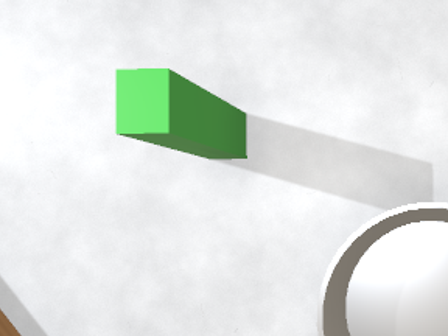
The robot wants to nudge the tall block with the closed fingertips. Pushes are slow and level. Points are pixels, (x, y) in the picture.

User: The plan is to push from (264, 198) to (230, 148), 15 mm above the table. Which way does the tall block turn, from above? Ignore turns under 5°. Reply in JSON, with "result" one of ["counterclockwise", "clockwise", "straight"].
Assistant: {"result": "straight"}
